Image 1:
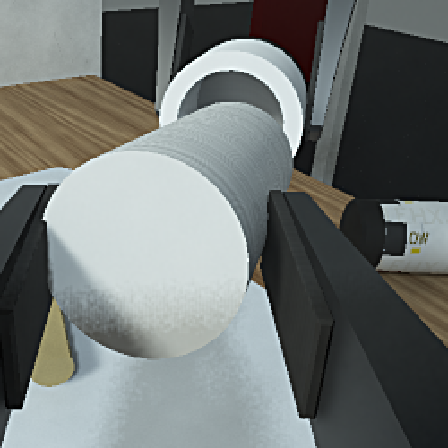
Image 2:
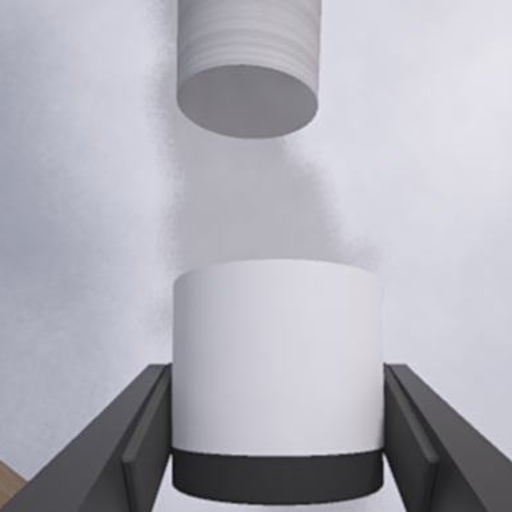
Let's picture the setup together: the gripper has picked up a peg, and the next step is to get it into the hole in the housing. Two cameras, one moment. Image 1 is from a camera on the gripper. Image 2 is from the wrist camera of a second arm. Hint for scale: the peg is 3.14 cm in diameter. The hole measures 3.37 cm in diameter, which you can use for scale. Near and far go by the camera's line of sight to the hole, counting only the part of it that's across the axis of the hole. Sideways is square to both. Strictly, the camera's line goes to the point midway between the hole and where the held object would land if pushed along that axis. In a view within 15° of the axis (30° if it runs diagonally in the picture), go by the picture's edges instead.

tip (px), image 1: (229, 164)
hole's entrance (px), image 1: (229, 124)
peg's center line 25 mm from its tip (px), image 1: (210, 185)
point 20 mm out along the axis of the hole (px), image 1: (218, 140)
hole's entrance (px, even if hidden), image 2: (277, 289)
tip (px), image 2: (247, 107)
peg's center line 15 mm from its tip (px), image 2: (249, 36)
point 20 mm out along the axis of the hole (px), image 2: (277, 200)
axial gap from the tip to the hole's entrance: 41.1 mm
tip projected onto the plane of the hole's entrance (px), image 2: (247, 290)
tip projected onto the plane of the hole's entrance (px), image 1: (250, 127)
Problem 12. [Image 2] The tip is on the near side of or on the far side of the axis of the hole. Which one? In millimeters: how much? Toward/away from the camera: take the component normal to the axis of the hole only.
0.2 mm to the far side
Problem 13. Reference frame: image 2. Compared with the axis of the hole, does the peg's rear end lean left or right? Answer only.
right
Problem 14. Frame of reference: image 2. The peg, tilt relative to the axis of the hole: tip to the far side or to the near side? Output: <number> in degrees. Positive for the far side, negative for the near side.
6
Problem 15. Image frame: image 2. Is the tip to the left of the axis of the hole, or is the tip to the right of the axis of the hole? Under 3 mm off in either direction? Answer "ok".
left
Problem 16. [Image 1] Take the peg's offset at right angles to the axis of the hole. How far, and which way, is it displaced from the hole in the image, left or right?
6.0 mm right
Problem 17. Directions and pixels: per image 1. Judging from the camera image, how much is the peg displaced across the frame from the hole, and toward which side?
6.0 mm toward the right
